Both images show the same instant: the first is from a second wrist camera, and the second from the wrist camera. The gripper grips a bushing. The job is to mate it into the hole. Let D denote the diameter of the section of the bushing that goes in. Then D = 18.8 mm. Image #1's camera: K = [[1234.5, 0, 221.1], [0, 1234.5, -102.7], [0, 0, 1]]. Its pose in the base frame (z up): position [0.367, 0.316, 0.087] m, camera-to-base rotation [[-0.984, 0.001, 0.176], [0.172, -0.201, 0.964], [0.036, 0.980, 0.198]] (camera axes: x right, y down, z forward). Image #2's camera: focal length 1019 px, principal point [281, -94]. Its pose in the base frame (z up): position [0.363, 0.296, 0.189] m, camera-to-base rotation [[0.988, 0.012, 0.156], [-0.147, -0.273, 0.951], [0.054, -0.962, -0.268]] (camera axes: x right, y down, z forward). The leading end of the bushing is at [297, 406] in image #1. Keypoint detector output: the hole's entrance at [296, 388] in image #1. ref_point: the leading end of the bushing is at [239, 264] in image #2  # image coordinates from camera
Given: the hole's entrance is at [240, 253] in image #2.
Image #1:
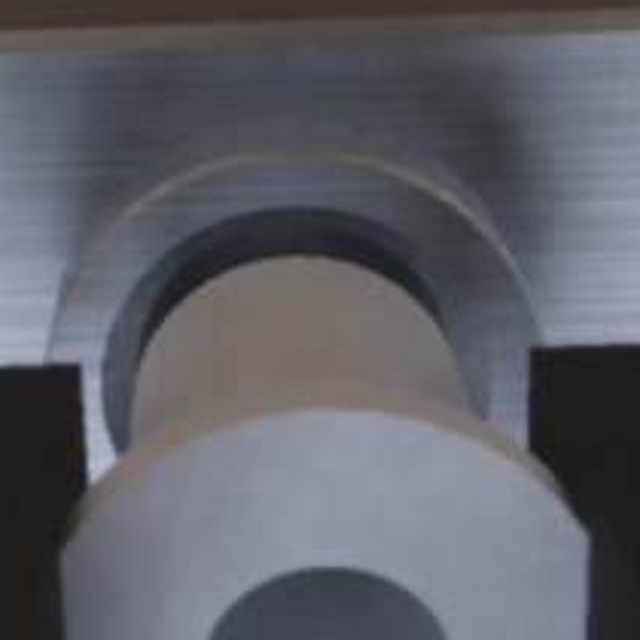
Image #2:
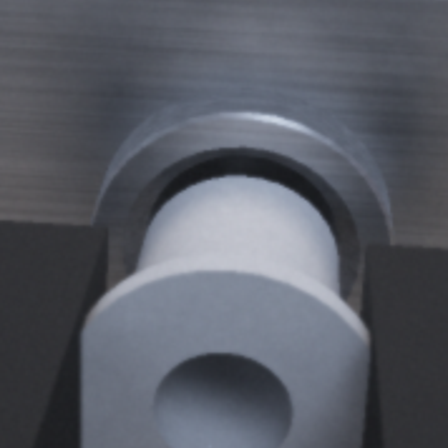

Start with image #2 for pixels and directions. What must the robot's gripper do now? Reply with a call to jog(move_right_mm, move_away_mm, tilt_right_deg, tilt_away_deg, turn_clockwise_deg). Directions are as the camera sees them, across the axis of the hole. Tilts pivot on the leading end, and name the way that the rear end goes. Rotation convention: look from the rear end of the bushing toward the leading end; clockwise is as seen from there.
jog(0.0, 0.0, 0, 0, 0)
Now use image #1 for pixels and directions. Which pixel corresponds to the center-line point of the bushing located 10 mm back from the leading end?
[310, 529]
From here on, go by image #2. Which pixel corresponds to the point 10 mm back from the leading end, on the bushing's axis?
[231, 334]
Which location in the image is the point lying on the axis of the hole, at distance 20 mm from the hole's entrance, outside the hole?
[223, 405]
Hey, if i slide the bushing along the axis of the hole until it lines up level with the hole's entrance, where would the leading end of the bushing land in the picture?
[241, 253]
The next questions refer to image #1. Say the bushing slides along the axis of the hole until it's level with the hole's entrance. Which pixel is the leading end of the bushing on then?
[295, 389]
